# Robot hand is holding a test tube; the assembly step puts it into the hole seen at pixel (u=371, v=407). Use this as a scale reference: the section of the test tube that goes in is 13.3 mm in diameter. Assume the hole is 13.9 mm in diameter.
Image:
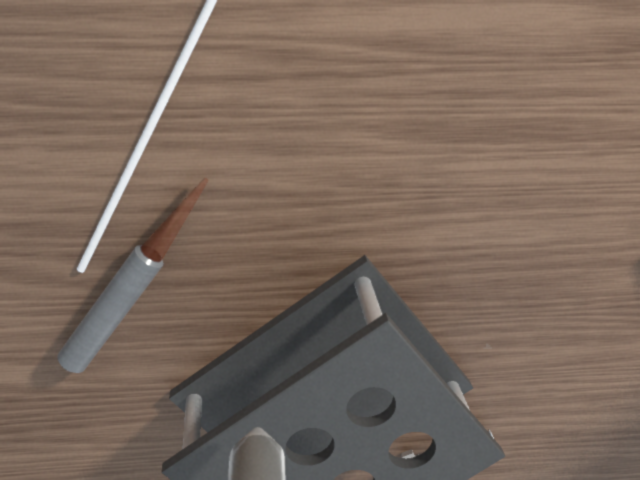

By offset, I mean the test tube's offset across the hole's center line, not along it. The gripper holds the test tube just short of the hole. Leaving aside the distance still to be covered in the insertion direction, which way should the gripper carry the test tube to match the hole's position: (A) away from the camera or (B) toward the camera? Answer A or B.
A
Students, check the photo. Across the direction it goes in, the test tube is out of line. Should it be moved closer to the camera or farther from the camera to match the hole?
Farther
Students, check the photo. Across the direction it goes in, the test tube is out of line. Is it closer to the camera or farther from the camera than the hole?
Closer
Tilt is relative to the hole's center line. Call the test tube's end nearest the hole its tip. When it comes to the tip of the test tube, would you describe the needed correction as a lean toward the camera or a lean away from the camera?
Toward
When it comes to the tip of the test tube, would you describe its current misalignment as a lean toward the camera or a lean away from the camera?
Away
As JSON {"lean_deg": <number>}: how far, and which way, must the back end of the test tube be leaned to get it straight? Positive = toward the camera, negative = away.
{"lean_deg": -11}
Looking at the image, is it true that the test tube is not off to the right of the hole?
Yes
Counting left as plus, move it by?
-31.0 mm
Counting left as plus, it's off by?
31.0 mm
